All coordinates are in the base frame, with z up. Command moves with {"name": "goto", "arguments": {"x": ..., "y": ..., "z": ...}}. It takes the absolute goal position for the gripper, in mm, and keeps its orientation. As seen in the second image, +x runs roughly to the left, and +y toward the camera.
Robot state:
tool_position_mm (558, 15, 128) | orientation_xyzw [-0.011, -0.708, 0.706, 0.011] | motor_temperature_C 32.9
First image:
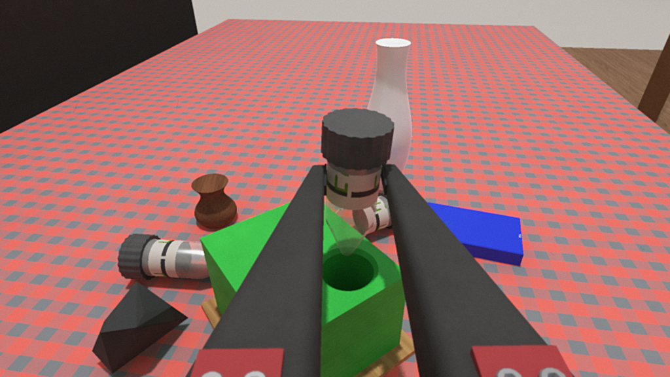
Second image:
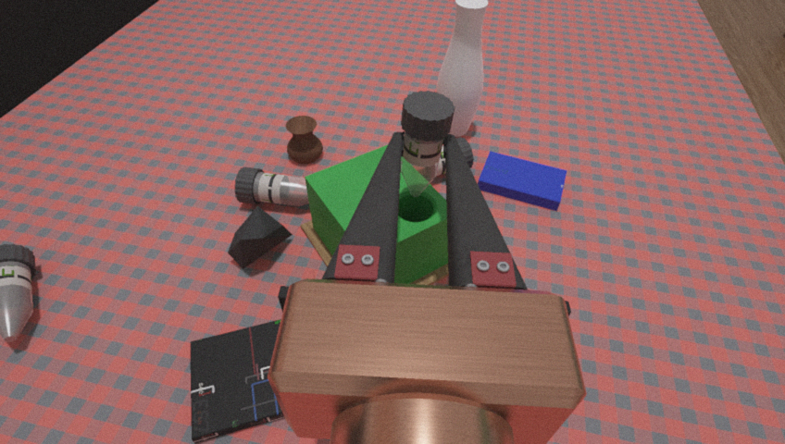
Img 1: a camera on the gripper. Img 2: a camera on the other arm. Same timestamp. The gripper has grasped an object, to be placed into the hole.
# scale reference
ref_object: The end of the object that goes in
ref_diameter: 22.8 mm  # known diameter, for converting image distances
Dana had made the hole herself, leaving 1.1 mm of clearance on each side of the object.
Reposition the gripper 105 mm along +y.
{"name": "goto", "arguments": {"x": 558, "y": 120, "z": 128}}
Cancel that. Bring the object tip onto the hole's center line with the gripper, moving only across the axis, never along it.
{"name": "goto", "arguments": {"x": 558, "y": 25, "z": 128}}
